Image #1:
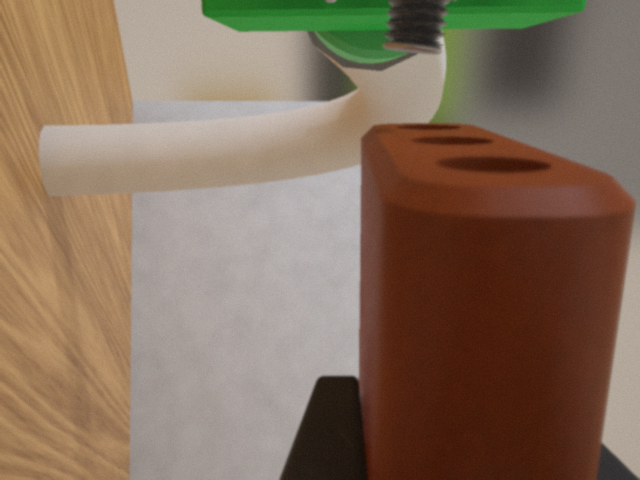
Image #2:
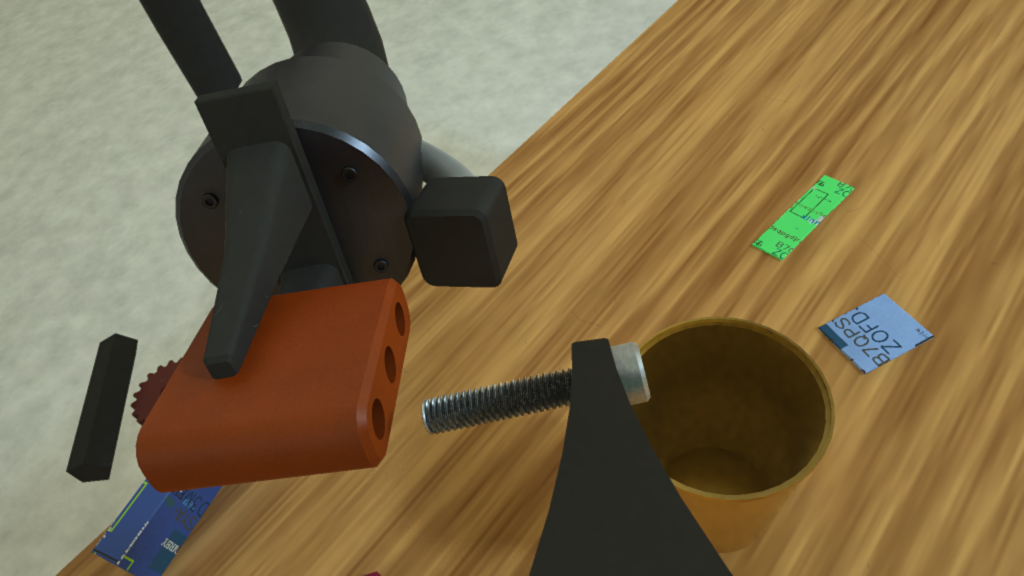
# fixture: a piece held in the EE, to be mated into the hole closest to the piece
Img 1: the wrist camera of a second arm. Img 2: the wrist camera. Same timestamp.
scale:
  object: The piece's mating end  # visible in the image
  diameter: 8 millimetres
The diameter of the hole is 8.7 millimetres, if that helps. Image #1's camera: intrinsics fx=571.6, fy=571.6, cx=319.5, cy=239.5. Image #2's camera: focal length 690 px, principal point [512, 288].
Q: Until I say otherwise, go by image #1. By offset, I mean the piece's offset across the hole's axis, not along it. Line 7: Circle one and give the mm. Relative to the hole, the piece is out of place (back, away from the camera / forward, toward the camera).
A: Forward, toward the camera, 1.8 mm
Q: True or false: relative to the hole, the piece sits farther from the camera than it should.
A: False
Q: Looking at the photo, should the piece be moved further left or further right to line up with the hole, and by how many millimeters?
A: Further right, 2.5 mm
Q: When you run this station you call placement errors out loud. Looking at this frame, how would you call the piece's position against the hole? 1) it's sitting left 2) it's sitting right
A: 1
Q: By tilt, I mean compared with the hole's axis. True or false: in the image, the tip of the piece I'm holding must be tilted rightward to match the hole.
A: True
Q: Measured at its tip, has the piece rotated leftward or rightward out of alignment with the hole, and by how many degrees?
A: Leftward, 7°
